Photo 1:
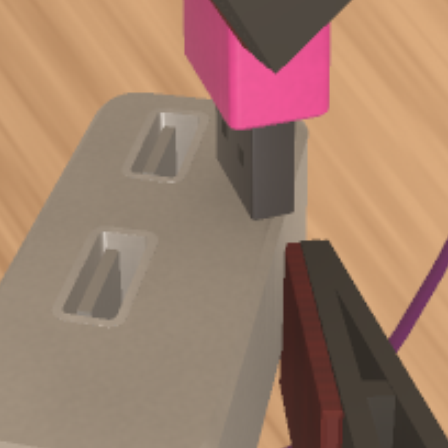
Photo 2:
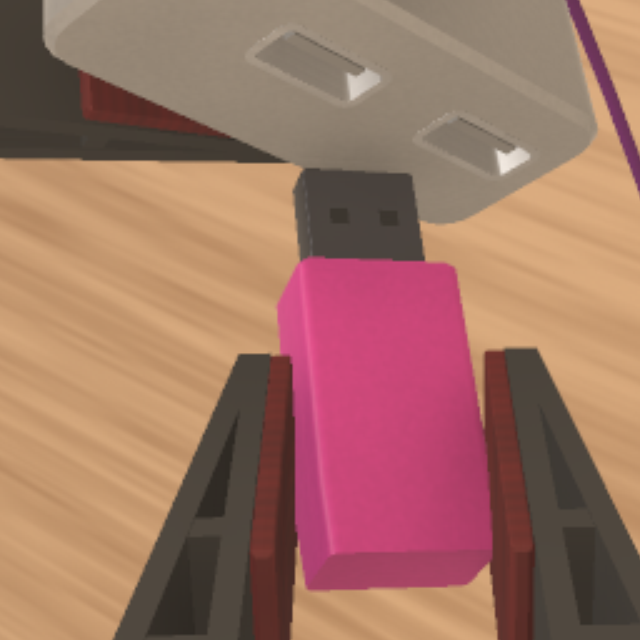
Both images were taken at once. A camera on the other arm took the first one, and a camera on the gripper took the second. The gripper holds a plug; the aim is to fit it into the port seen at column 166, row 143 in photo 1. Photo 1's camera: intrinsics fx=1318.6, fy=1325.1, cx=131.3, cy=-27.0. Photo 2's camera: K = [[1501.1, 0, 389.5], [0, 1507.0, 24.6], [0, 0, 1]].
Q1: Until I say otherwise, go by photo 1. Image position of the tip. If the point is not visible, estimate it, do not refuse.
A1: [254, 185]
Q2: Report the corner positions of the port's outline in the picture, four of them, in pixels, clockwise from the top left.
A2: [158, 111], [202, 116], [176, 178], [128, 172]
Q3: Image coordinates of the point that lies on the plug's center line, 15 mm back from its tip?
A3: [253, 58]
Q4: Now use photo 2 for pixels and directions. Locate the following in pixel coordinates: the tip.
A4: [352, 181]
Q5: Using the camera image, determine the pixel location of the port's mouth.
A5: [477, 147]
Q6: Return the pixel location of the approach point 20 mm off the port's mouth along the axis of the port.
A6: [510, 320]
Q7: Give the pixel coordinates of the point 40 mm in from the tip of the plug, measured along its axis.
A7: [401, 564]
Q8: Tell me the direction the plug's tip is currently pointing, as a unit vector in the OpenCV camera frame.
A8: [-0.12, -0.79, 0.60]
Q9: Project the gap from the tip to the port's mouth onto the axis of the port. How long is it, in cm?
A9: 0.1 cm
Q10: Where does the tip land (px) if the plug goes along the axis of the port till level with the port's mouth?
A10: [351, 171]
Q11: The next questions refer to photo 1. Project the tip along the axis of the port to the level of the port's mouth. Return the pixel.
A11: [254, 195]
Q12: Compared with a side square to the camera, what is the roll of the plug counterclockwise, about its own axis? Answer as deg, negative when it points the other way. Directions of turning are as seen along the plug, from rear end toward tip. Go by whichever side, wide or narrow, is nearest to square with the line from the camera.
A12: 19
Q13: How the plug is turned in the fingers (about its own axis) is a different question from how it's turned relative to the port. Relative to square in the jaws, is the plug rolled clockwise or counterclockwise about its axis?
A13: clockwise
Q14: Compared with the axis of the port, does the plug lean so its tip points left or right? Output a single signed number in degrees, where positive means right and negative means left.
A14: 0
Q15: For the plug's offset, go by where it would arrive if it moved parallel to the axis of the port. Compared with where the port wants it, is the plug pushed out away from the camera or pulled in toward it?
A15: Pulled in
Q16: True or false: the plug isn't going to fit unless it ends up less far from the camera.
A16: False
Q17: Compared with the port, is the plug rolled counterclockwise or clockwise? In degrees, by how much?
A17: counterclockwise, 30°
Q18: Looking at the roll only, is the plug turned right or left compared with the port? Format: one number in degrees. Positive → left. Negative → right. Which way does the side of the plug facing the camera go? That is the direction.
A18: -30
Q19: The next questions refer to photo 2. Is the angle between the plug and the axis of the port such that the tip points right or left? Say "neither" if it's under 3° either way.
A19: neither
